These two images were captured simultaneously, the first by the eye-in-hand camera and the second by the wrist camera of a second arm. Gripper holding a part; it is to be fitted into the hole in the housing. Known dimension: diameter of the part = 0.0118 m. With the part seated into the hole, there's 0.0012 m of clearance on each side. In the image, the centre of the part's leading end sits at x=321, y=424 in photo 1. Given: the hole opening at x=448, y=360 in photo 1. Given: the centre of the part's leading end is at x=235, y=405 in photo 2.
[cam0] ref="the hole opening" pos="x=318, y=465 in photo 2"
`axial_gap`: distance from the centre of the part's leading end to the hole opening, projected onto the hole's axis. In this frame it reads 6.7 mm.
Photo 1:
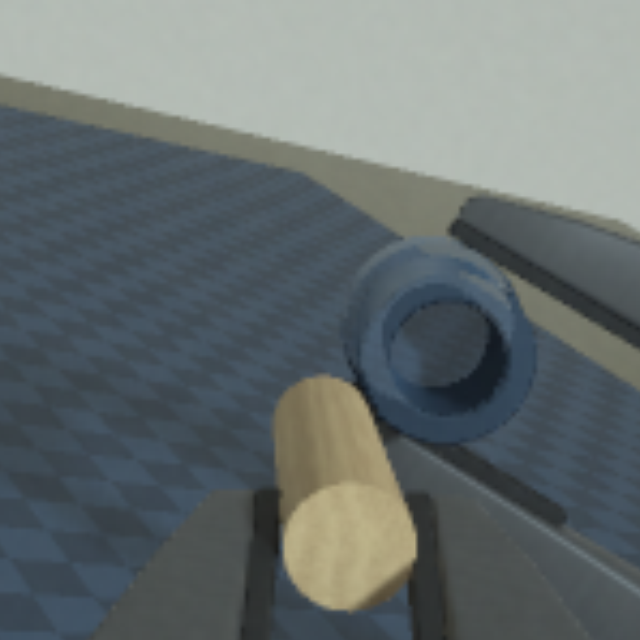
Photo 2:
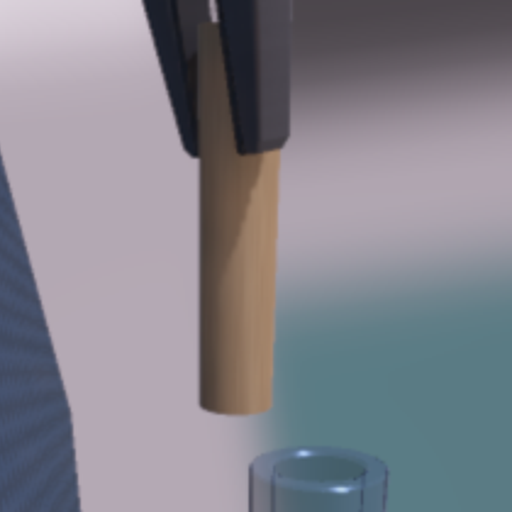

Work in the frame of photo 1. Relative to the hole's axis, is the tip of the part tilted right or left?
left
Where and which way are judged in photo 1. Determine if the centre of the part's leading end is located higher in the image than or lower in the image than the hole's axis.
lower
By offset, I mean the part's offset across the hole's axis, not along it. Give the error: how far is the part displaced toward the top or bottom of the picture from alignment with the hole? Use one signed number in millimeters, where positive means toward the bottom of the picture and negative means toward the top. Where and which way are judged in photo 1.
+6.9 mm
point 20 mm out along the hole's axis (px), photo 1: x=464, y=390
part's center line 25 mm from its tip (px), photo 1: x=332, y=473
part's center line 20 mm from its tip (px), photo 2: x=237, y=276
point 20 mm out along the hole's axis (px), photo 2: x=324, y=333
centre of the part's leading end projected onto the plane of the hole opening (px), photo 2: x=235, y=445
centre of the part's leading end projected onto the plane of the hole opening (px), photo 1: x=320, y=413
